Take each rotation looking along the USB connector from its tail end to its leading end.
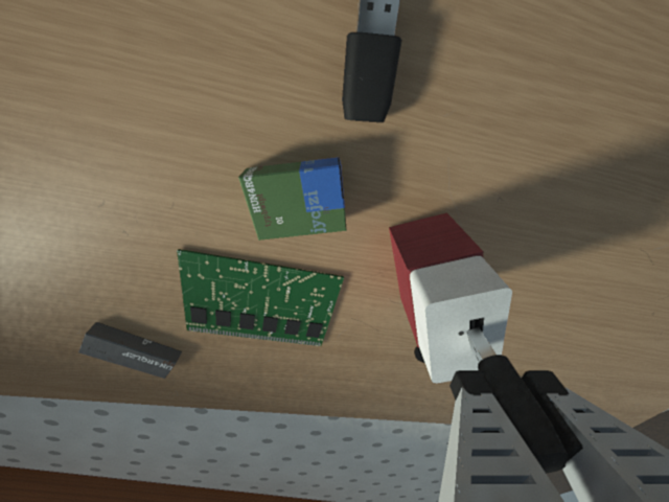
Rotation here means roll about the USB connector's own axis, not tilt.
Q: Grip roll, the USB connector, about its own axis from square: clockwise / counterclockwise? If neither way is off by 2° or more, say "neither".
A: Counterclockwise
